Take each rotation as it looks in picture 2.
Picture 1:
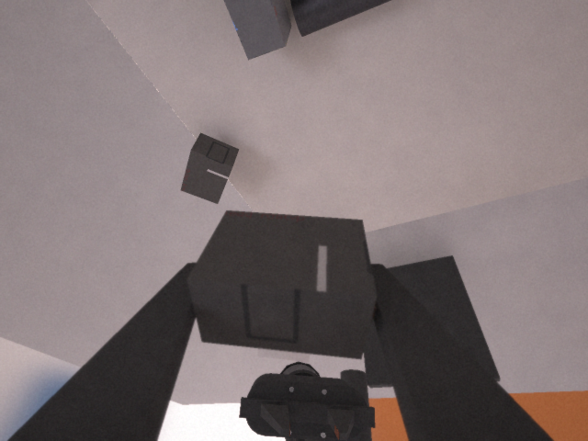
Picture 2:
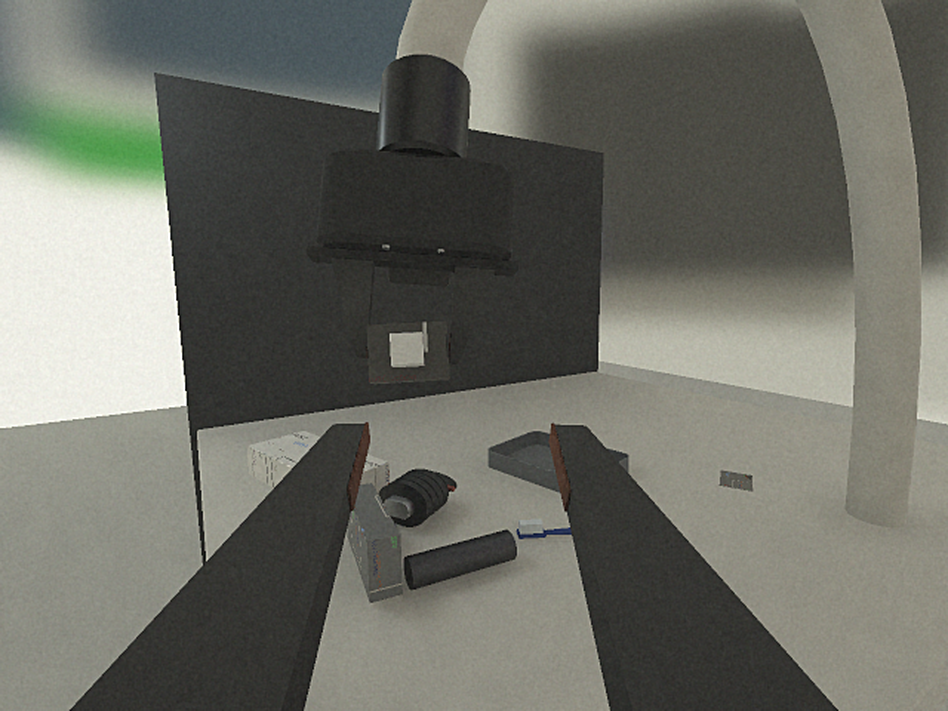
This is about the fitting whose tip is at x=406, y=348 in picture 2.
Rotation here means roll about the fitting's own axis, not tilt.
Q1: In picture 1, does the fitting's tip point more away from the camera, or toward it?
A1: Away

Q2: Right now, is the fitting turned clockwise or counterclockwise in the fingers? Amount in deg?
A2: 7° counterclockwise

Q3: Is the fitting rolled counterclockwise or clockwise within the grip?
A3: Counterclockwise
